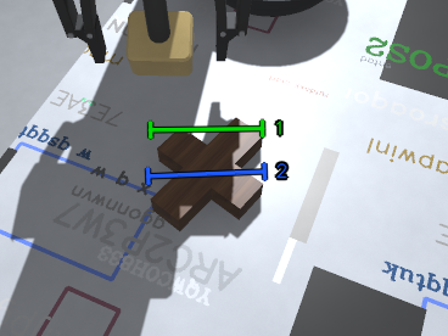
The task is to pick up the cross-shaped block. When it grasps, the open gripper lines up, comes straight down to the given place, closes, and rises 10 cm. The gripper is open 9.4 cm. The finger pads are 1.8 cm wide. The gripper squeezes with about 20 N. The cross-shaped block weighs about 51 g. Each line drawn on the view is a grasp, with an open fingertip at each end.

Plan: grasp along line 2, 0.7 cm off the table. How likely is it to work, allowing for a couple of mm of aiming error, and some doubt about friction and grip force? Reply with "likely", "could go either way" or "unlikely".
likely
